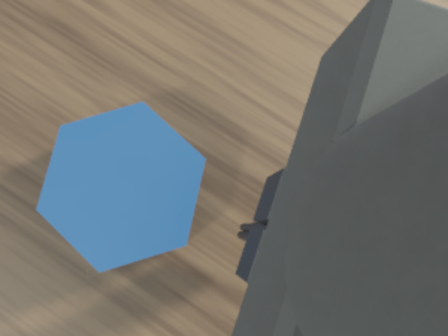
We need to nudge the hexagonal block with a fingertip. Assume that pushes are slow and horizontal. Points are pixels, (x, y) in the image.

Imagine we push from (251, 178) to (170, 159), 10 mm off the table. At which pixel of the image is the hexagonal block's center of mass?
(125, 187)

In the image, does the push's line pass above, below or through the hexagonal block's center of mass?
Above it

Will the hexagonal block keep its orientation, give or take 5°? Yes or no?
No
